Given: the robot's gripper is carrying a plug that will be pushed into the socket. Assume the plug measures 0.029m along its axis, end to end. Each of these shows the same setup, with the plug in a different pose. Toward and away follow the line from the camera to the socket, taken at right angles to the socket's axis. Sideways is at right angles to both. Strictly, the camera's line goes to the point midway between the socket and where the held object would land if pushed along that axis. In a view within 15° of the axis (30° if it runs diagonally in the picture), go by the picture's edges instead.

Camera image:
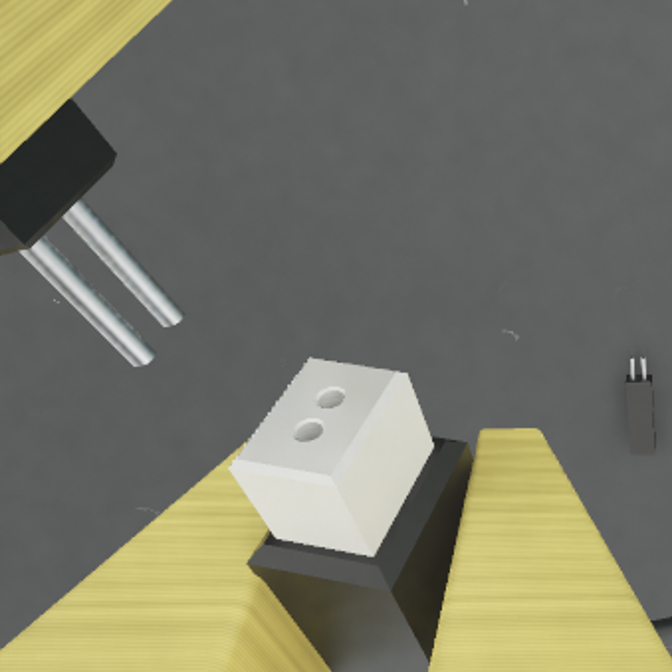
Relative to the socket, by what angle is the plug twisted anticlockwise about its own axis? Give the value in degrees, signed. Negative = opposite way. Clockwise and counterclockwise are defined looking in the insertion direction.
9

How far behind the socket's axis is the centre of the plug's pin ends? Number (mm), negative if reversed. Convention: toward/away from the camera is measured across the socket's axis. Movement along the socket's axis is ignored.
-4.3

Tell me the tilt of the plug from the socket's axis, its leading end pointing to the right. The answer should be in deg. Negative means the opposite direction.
10

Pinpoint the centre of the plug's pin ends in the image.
[159, 338]

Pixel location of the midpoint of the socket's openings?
[319, 413]

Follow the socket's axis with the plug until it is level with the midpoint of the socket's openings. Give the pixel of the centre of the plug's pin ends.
[265, 499]

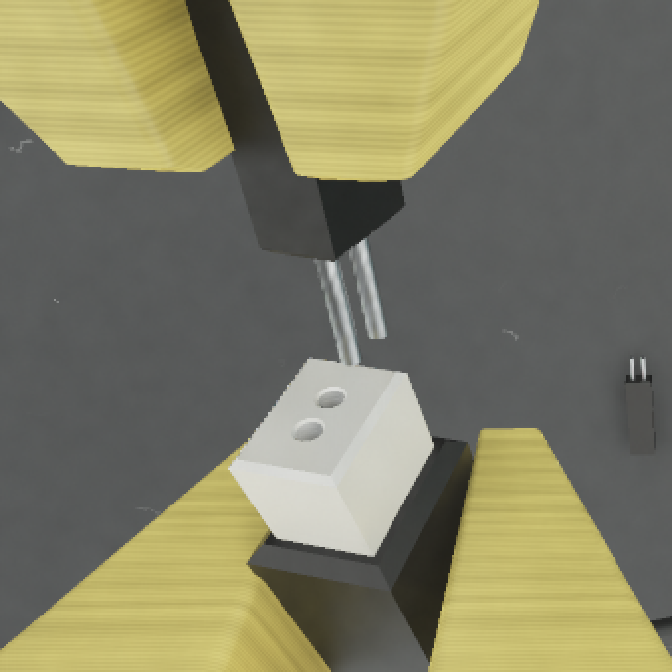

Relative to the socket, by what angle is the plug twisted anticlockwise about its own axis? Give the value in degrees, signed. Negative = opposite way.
-1

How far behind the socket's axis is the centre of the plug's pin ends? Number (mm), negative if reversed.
-3.5

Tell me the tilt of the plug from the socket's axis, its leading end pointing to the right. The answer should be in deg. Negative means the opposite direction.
-8

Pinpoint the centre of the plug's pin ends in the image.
[365, 346]

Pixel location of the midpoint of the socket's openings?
[319, 413]

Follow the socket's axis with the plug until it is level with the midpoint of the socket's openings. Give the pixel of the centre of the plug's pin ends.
[399, 430]

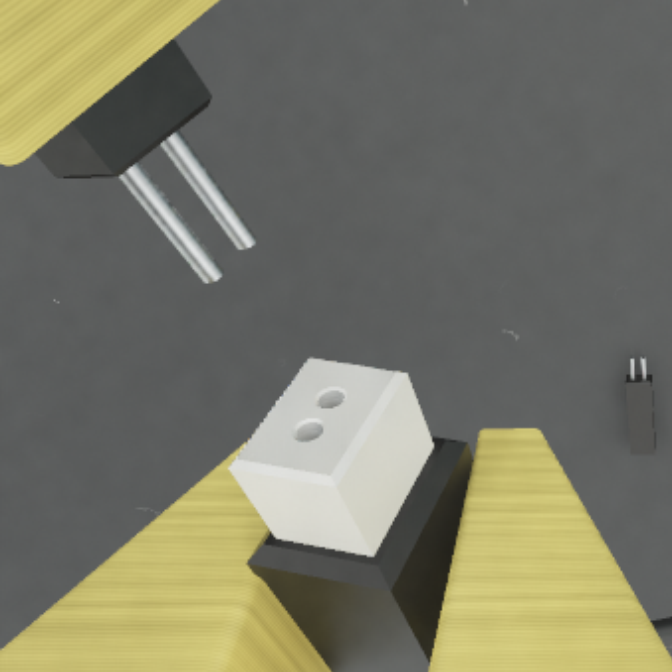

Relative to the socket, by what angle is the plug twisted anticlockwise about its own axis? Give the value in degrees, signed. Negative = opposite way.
-6

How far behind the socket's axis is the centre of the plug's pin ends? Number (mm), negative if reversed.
0.9

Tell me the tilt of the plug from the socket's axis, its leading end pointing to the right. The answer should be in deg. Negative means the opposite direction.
10

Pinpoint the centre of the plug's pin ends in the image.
[230, 259]

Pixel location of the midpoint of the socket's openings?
[319, 413]

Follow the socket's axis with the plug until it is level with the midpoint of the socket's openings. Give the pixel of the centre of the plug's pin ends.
[307, 406]

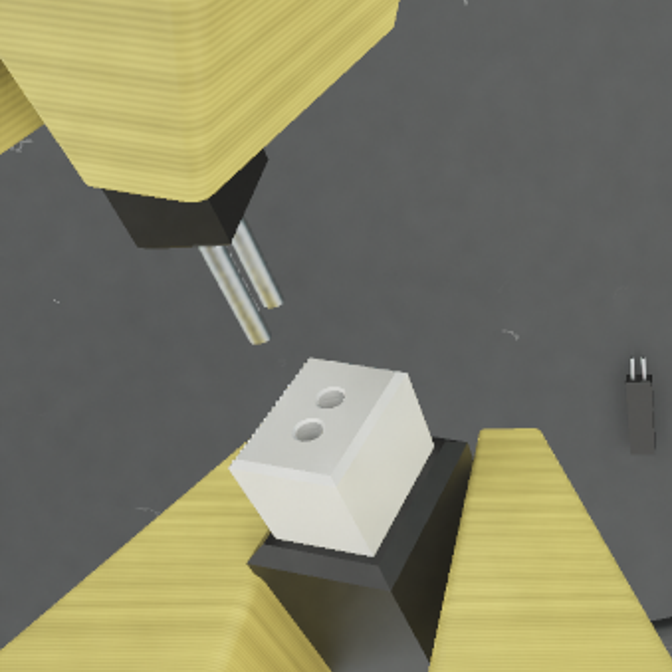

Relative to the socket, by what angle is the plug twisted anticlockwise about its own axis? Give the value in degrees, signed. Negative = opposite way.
17

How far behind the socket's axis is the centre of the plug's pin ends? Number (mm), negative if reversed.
-2.1

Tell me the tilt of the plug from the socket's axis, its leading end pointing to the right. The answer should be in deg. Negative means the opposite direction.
0

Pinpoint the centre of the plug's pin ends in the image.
[267, 318]

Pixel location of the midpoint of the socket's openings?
[319, 413]

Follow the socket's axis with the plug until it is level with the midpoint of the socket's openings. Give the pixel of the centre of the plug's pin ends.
[328, 437]

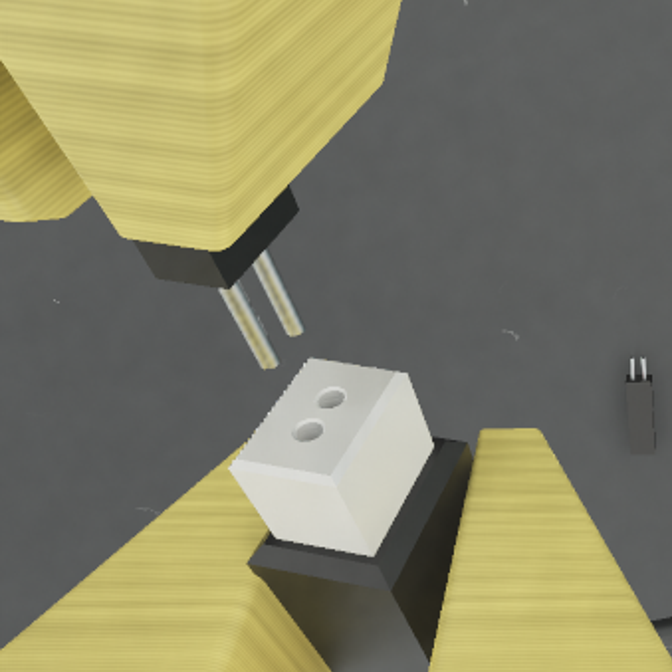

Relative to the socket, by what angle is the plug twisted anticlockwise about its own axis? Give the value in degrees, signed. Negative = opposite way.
0

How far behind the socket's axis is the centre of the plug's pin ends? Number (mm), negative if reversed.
0.1

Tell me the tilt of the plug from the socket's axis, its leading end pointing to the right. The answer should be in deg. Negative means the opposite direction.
0

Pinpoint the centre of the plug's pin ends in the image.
[283, 345]

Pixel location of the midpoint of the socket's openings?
[319, 413]

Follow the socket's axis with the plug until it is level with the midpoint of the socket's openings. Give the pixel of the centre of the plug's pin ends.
[317, 413]

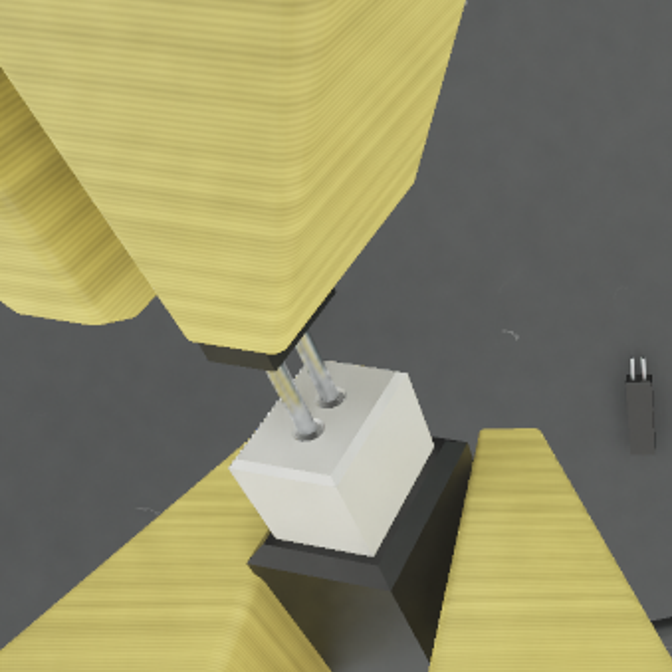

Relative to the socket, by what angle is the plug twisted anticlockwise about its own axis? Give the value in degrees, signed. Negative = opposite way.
0

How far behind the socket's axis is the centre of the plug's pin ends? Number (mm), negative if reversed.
0.0

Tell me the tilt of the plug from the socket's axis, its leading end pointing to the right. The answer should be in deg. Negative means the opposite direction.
0

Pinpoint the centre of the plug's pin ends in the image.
[318, 411]

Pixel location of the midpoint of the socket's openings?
[319, 413]

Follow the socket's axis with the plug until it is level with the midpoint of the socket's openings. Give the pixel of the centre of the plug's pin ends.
[319, 413]
